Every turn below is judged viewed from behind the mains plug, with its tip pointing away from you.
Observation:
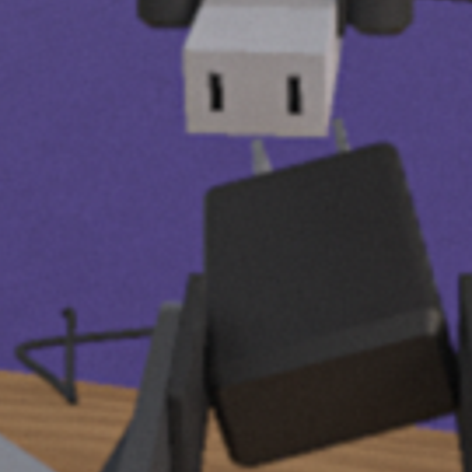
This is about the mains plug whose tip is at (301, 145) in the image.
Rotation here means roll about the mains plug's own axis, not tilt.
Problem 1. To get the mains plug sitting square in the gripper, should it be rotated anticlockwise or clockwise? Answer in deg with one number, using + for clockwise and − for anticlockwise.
14.0
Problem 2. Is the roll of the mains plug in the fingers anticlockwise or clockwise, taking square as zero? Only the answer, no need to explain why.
anticlockwise
